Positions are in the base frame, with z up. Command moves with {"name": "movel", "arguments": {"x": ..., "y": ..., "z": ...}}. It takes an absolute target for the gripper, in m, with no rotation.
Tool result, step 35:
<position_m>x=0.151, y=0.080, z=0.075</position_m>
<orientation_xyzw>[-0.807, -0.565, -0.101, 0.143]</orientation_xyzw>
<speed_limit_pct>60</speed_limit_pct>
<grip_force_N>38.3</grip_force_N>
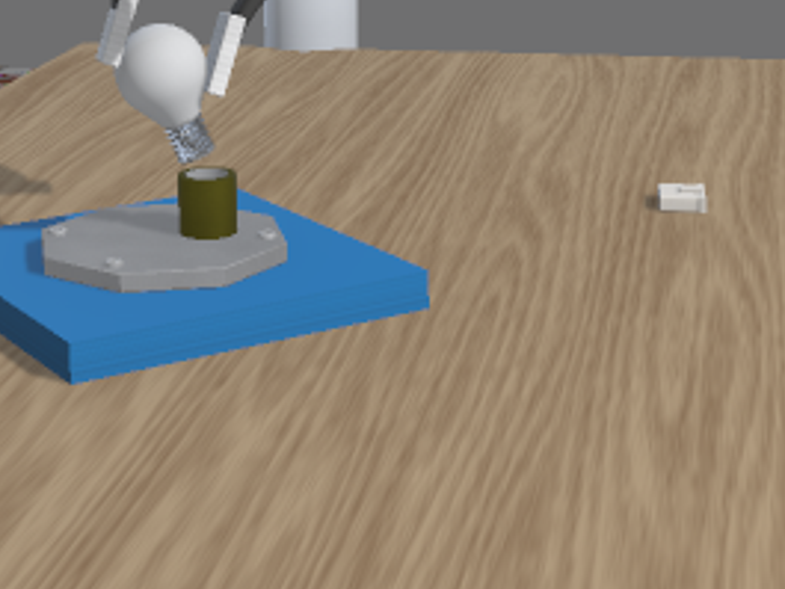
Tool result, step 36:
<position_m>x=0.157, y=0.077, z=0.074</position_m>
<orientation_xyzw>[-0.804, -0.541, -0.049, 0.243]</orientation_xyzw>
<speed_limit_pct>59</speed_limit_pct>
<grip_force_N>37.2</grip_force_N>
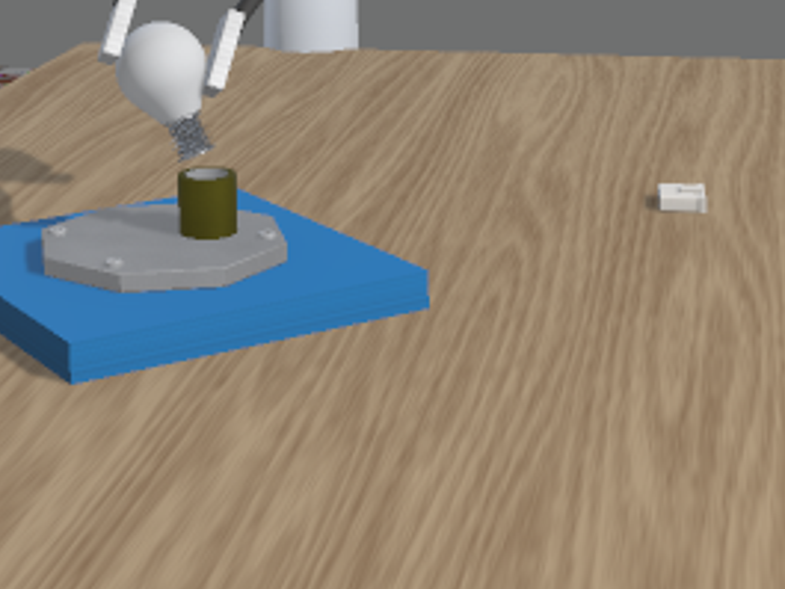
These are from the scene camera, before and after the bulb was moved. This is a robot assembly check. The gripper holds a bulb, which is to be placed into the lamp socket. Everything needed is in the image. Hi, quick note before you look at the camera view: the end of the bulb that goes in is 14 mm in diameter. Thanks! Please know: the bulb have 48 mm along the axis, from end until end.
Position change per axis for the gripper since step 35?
x=0.006, y=-0.003, z=-0.001
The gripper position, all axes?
x=0.157, y=0.077, z=0.074
